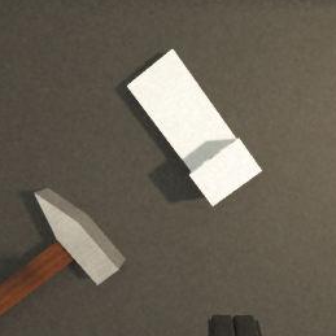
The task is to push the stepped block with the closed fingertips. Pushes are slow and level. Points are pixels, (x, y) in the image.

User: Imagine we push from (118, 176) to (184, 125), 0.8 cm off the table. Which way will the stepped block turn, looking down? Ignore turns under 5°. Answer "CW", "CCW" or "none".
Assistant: CW
